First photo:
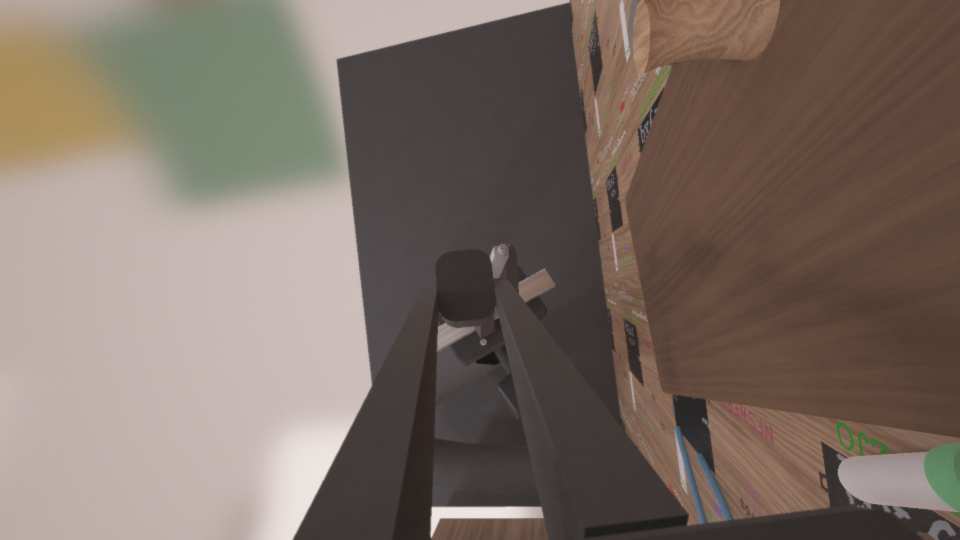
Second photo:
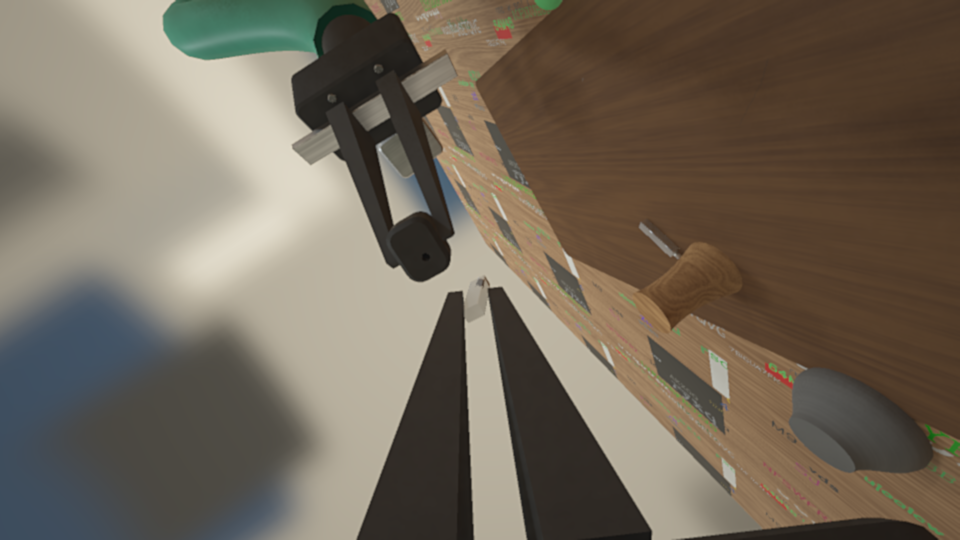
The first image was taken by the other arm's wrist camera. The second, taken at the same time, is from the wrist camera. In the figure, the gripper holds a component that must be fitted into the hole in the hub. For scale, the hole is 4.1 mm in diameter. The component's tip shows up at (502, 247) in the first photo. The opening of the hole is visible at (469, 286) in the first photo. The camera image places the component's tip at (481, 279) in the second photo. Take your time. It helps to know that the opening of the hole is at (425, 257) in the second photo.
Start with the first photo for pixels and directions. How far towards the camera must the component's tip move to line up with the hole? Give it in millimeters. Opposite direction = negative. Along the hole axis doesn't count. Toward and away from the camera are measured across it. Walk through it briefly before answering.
The first photo: tip at (502, 247), hole at (469, 286)
The second photo: tip at (481, 279), hole at (425, 257)
Let g be the gap along the axis, d the offset away from the first photo's camera, and s the offset to the right in the first photo
s ≈ 14.9 mm
In the first photo it looks -17.1 mm out along the axis: 0.29 g - 0.95 d + 0.15 s = -17.1
In the second photo it looks 2.9 mm out along the axis: 0.31 g + 0.55 d - 0.78 s = 2.9
Solving: g = 7.0 mm, d = 22.5 mm
=> 22.5
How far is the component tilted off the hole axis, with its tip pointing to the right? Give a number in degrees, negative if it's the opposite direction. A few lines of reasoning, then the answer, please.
Tip at (502, 247)
30 mm back along its center line: (493, 271)
If it were straight, that would be at (500, 267)
The difference has a component of 6.6 px to the left
At about 1.79 px/mm, that's 6.6 / 1.79 = 3.7 mm
Its tail end leans asin(3.7 / 30) = 7° that way, so its tip points to the right
=> 7
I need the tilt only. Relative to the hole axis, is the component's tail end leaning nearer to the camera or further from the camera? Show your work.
Tip at (502, 247)
30 mm back along its center line: (493, 271)
If it were straight, that would be at (500, 267)
The difference has a component of 3.7 px nearer to the camera
At about 1.68 px/mm, that's 3.7 / 1.68 = 2.2 mm
Its tail end leans asin(2.2 / 30) = 4° that way, so its tip points further from the camera
=> nearer
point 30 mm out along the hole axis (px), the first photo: (471, 302)
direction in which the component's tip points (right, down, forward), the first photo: [0.12, -0.39, -0.91]
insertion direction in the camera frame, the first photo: [0.00, -0.33, -0.94]
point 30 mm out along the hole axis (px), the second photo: (419, 280)
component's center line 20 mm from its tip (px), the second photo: (476, 297)
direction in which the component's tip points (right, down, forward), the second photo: [0.09, -0.34, 0.93]
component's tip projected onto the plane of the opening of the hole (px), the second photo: (480, 274)
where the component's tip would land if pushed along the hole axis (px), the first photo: (503, 241)
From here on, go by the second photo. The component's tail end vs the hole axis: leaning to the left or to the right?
left
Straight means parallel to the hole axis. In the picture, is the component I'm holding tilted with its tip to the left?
No
